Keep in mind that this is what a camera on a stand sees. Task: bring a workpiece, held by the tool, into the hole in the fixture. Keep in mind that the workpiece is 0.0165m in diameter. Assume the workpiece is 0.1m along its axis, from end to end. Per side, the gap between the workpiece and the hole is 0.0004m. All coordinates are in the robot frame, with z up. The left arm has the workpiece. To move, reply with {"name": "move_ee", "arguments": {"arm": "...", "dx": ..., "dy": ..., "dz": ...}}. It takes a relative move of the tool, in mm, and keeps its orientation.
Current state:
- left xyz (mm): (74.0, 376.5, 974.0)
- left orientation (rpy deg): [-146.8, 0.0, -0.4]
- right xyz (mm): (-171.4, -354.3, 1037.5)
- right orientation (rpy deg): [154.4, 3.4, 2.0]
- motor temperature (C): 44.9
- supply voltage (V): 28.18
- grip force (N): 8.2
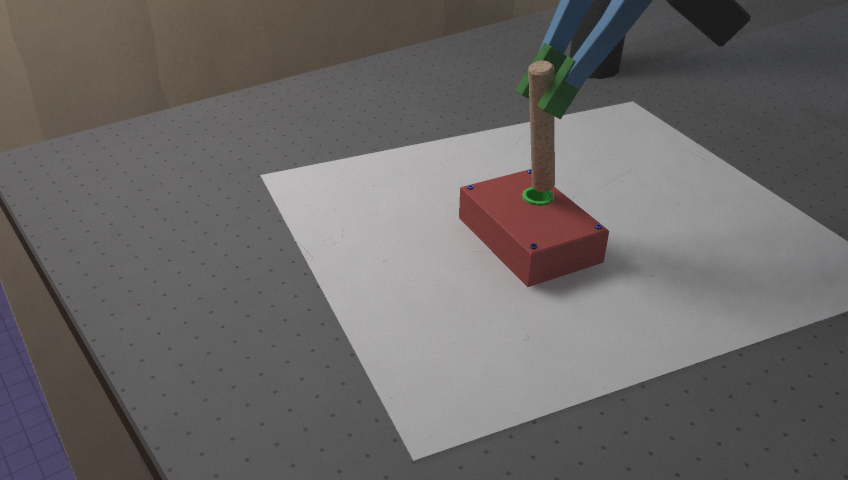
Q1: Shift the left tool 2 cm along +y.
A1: {"name": "move_ee", "arguments": {"arm": "left", "dx": 0.0, "dy": 20.0, "dz": 0.0}}
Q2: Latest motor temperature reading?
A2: 44.9 C
